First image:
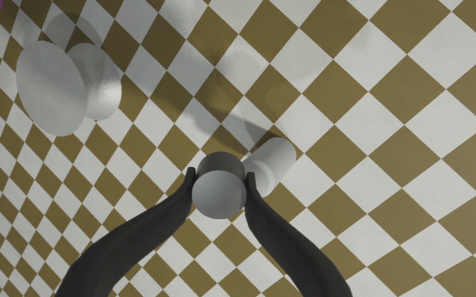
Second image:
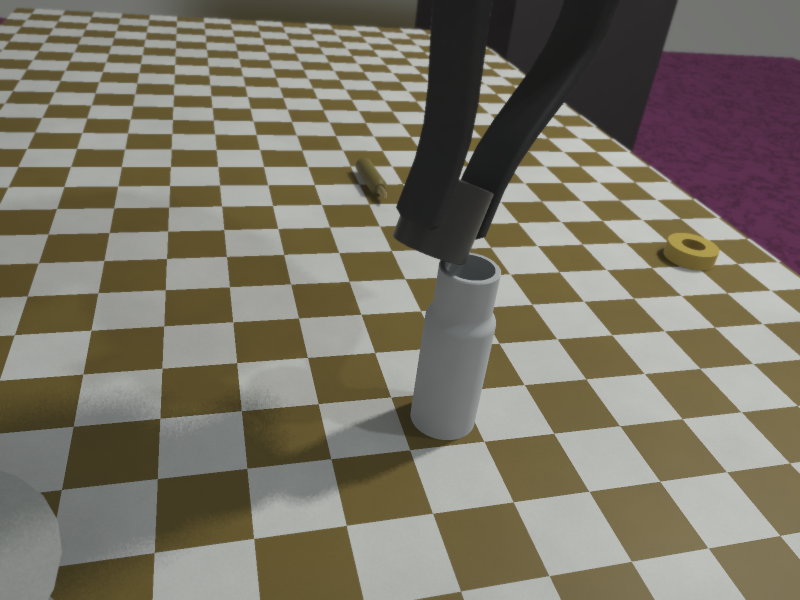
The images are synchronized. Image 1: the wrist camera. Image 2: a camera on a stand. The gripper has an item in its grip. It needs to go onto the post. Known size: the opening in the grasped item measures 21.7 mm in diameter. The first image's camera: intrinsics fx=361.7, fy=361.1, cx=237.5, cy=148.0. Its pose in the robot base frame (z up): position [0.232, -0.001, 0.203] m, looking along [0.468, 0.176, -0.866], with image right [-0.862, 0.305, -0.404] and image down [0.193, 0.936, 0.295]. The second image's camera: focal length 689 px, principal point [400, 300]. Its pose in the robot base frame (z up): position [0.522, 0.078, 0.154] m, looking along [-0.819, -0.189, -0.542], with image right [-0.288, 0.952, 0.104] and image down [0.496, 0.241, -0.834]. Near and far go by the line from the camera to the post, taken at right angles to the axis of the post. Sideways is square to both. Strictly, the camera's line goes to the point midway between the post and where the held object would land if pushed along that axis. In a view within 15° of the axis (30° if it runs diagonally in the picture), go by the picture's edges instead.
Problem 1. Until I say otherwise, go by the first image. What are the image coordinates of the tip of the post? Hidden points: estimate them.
[240, 192]

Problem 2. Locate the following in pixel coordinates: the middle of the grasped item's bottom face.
[221, 173]

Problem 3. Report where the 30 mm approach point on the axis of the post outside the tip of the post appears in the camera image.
[214, 218]

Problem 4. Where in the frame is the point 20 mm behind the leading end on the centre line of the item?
[219, 191]

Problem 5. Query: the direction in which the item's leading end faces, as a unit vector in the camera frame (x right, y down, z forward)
[-0.01, -0.35, 0.94]

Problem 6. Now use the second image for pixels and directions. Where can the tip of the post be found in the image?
[470, 267]

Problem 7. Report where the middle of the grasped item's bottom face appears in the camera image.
[428, 249]

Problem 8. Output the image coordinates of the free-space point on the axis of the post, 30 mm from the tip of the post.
[485, 182]

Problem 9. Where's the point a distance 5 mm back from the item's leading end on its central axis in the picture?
[434, 235]

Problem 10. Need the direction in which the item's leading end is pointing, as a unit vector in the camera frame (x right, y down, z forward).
[-0.36, 0.91, 0.22]

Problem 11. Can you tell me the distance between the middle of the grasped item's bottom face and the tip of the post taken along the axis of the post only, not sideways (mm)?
5.2 mm

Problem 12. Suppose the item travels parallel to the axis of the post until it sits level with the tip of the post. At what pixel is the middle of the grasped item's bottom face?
[426, 263]

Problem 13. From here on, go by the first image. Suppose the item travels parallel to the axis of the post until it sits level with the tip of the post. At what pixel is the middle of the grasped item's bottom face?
[225, 170]

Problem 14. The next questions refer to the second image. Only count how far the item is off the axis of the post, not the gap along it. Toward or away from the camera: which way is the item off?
Toward the camera

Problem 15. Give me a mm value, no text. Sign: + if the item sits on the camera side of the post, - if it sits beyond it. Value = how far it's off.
2.5

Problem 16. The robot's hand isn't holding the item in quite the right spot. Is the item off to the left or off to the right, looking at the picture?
It's off to the left.

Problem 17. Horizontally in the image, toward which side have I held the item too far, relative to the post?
The left.

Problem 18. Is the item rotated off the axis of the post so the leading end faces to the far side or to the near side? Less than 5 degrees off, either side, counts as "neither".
near side

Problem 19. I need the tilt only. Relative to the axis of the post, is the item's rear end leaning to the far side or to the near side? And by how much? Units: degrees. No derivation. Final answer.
far side, 21 degrees

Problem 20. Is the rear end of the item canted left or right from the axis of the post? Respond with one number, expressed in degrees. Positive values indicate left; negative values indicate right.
-13

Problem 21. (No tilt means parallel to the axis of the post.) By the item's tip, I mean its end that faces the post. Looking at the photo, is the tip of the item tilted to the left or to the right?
To the left.
